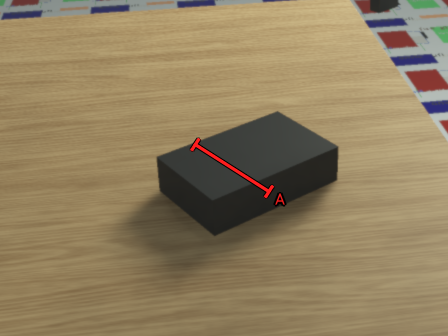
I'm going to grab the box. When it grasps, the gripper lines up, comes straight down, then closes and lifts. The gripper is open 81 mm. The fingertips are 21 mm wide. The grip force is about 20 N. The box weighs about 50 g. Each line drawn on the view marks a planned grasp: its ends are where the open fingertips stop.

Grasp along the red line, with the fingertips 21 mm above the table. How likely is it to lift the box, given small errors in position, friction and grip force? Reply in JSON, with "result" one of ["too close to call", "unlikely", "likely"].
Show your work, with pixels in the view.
Open fingertips: (195, 144) and (268, 191)
Way in: clear.
The fingers overlap it by 7 mm from their tips.
Width at the pads: 68 mm
Once gripped, the pads press on it head-on.
Weight: about 50 g
Center of mass: (248, 168), 15 mm horizontally from the middle of where it's gripped
The pads can hold that.
Answer: {"result": "likely"}
